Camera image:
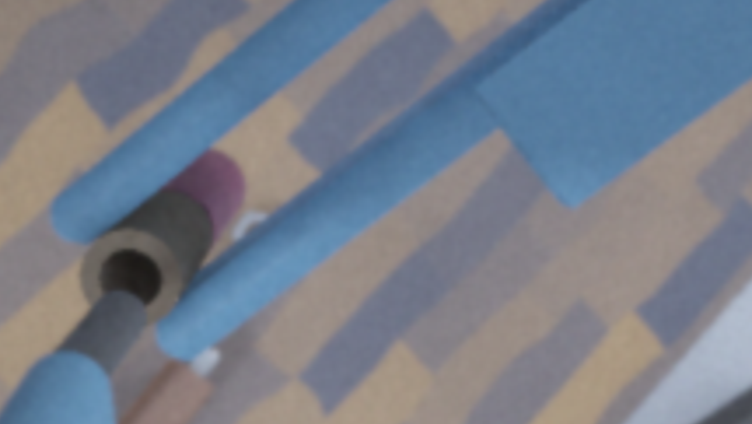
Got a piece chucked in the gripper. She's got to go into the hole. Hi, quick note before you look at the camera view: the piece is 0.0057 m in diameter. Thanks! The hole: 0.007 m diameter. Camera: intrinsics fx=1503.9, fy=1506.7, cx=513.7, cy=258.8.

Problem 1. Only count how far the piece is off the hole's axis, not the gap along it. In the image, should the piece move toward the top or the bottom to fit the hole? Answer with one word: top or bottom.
top

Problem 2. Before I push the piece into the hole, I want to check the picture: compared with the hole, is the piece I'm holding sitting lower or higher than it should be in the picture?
lower

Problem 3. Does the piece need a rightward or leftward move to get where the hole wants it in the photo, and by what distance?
Leftward, 1.1 mm
